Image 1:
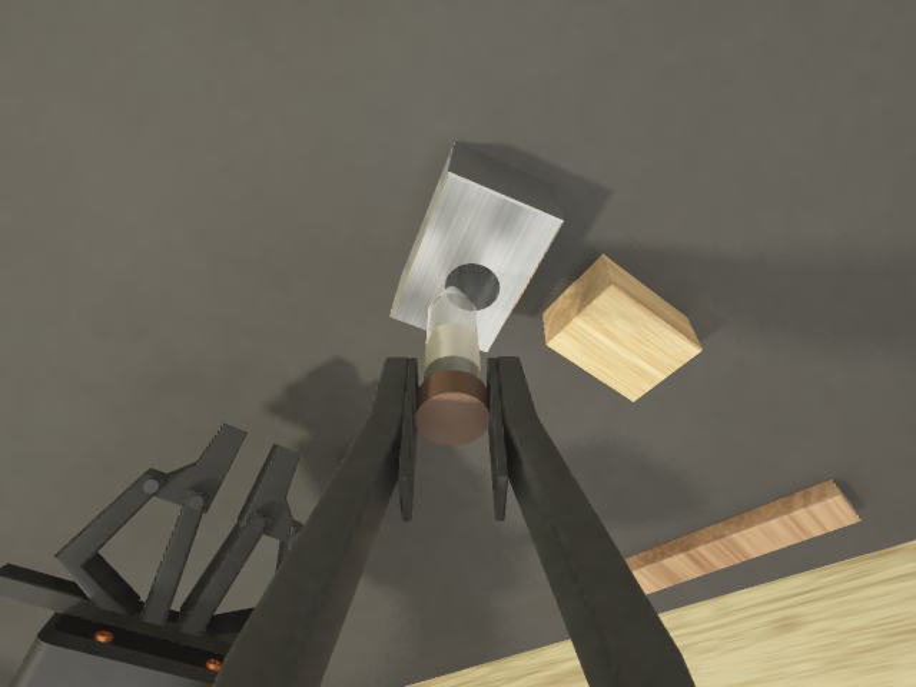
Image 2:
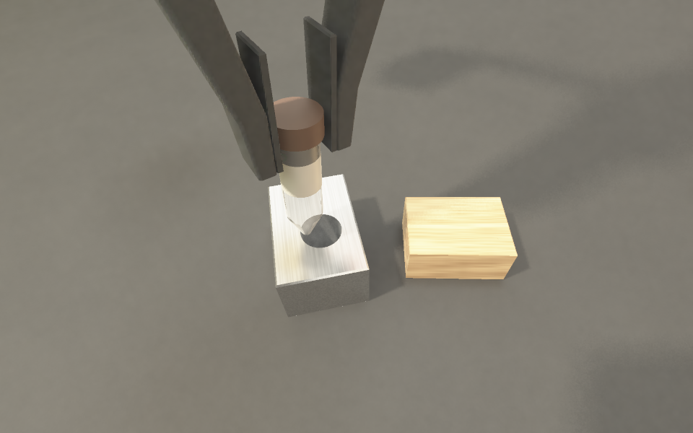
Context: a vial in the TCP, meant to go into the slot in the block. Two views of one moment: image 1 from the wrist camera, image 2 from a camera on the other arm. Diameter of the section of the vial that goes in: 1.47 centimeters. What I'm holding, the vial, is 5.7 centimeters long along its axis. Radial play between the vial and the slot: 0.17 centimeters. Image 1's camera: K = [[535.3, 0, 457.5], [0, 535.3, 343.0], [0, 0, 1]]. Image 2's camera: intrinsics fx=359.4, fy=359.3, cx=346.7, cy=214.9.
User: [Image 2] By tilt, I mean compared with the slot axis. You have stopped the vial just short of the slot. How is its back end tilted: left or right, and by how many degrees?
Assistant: Right, 4.2°
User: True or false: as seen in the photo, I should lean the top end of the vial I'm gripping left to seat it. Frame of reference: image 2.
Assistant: True
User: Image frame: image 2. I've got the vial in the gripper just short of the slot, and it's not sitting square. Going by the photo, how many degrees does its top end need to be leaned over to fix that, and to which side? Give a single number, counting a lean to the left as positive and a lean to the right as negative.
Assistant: 4.2°
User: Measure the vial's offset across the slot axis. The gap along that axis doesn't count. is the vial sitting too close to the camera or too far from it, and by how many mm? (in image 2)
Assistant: too close to the camera, 1.6 mm
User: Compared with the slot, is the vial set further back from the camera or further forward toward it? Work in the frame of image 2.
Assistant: Further forward
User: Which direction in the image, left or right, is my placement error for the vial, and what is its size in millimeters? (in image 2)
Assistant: Left, 6.1 mm
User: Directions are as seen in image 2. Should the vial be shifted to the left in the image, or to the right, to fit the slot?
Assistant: It should be shifted to the right.
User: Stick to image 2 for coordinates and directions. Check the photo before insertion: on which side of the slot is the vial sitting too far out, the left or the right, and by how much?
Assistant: The left, 6.1 mm
